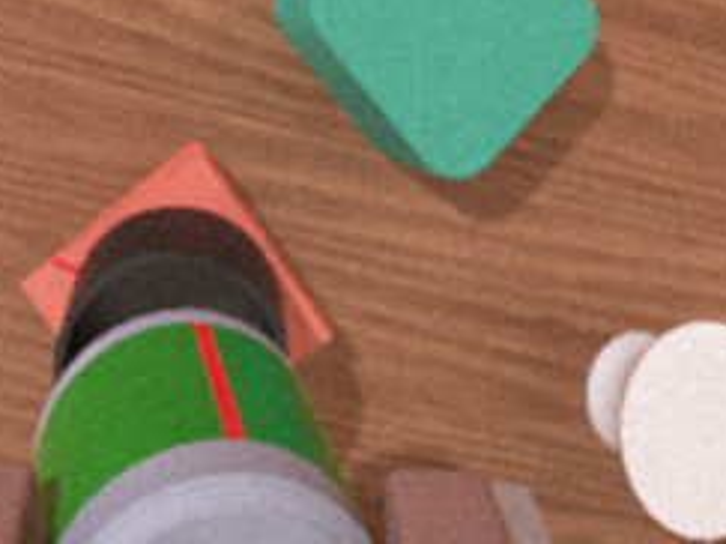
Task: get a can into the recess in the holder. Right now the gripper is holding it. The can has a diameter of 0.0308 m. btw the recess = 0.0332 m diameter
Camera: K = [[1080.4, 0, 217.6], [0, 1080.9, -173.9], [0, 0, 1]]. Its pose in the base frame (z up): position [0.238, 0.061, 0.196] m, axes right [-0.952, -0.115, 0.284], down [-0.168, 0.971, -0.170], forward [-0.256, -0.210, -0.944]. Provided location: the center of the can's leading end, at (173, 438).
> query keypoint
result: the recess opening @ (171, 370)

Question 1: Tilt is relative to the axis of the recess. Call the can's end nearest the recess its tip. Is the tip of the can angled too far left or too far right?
Too far left
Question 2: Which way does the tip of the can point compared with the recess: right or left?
Left
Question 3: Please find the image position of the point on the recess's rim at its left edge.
(63, 363)
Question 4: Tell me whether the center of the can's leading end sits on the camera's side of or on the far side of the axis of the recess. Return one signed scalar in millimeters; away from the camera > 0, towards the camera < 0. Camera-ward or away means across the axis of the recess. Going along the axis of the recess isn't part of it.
-16
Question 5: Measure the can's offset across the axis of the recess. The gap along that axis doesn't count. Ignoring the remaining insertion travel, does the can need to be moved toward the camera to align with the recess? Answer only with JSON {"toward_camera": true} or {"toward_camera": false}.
{"toward_camera": false}
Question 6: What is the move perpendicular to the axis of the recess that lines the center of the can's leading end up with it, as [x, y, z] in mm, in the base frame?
[-0.9, 15.2, -3.5]
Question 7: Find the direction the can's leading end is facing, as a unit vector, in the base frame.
[-0.09, -0.21, -0.97]
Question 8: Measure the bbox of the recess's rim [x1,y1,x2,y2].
[62, 262, 280, 477]
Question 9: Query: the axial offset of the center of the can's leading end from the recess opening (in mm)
43 mm
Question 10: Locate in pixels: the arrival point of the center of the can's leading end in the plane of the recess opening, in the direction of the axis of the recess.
(184, 269)
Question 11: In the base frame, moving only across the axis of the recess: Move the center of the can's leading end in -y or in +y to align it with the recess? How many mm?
+y, 15 mm
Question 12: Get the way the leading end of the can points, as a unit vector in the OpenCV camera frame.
[-0.16, -0.02, 0.99]
